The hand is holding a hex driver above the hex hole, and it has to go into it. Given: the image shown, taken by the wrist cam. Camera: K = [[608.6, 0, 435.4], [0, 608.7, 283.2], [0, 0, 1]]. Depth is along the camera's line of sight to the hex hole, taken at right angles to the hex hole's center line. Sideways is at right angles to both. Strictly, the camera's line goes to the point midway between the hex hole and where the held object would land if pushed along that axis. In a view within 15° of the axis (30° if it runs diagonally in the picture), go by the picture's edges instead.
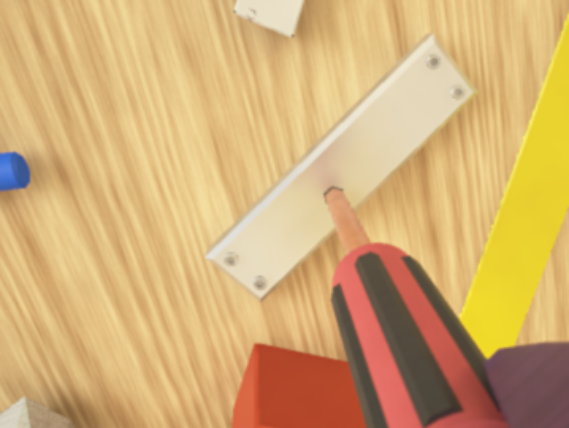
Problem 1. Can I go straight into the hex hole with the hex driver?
Yes. It's lined up and straight, so slide it straight in.
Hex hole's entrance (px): (334,196)
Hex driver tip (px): (335,198)
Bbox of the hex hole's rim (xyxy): [323, 186, 345, 207]
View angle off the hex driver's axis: 16°
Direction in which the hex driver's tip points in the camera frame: [-0.27, -0.38, 0.89]
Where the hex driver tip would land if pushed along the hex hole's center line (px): (334,196)
